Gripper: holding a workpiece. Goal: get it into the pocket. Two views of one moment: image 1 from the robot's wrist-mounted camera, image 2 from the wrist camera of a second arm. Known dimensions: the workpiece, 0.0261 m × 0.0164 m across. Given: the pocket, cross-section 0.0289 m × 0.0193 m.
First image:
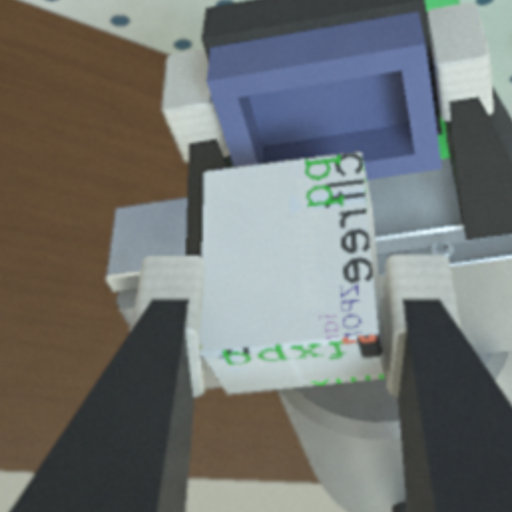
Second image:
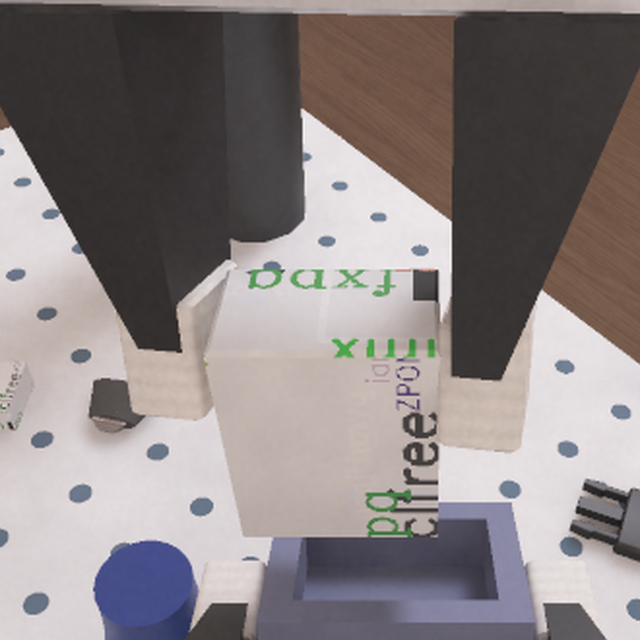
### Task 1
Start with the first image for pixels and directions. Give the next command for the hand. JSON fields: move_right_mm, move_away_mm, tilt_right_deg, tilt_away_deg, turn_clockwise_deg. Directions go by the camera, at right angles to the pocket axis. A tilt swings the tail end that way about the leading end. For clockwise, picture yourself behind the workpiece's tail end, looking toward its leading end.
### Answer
{"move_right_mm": 6.9, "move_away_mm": -2.9, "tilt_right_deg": -1, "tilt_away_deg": -15, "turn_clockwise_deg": -1}
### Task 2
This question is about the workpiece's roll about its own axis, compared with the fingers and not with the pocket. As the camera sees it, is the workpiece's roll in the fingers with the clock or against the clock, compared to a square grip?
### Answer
against the clock
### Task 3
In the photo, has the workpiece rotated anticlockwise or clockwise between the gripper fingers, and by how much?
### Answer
It has rotated 9.8° anticlockwise between the fingers.
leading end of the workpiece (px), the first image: (290, 186)
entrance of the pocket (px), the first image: (328, 126)
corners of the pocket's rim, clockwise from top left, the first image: (237, 97), (401, 70), (415, 154), (262, 178)
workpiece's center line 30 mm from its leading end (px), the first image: (297, 351)
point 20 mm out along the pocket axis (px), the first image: (332, 202)
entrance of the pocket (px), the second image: (395, 556)
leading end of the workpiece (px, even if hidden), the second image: (344, 493)
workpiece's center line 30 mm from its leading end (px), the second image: (328, 326)
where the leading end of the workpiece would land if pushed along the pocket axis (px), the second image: (346, 563)
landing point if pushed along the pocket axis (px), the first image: (290, 140)
